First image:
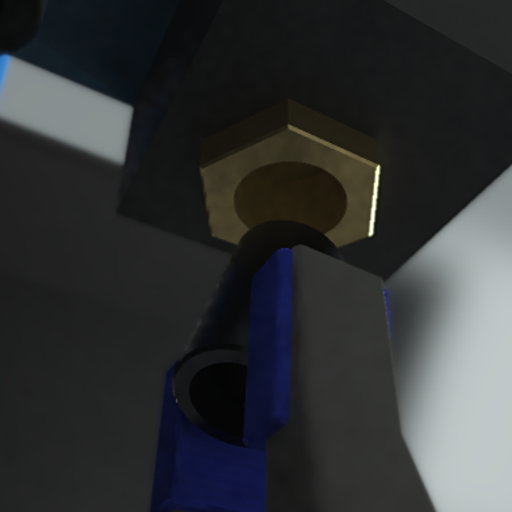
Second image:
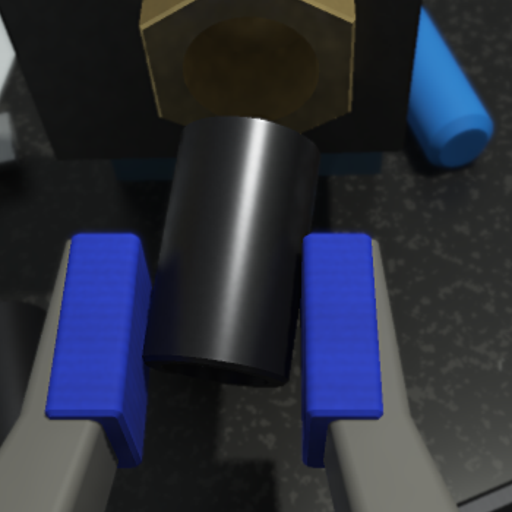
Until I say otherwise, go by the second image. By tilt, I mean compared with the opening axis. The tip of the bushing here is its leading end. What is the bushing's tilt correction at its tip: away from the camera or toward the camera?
The tip needs 20° away from the camera.

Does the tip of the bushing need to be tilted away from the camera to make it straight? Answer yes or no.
yes

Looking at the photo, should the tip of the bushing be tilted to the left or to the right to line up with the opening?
To the left.

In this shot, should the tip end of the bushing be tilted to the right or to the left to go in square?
It should be tilted to the left.
